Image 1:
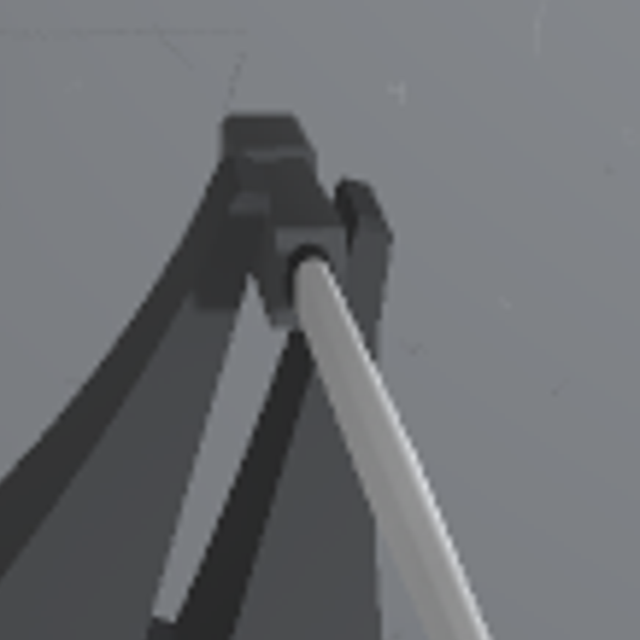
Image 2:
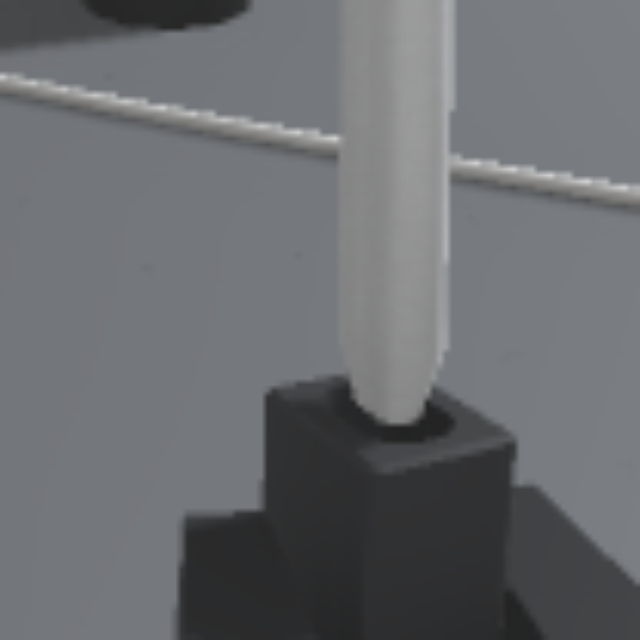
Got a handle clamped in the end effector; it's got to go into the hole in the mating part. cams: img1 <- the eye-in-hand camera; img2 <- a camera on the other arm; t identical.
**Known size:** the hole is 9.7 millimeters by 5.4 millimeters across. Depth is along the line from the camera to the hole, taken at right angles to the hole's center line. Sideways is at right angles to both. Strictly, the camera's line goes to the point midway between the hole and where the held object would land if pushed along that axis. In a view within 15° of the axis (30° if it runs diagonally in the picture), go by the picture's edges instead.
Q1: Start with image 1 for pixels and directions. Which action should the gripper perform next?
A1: It's lined up and straight, so slide it straight in.
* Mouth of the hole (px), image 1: (308, 279)
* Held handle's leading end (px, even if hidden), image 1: (308, 280)
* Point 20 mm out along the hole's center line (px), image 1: (330, 333)
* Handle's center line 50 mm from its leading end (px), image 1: (374, 437)
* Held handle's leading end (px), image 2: (387, 408)
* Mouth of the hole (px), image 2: (387, 411)
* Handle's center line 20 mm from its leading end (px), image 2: (394, 62)
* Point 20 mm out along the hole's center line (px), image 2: (394, 65)
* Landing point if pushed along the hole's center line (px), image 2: (387, 411)
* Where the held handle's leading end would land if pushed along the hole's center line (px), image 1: (308, 279)
